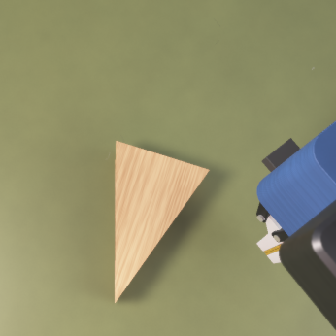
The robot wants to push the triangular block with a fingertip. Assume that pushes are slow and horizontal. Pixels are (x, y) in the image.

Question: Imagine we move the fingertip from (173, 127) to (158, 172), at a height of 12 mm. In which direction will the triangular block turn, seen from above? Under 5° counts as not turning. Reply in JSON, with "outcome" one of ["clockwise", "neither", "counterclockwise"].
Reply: {"outcome": "neither"}
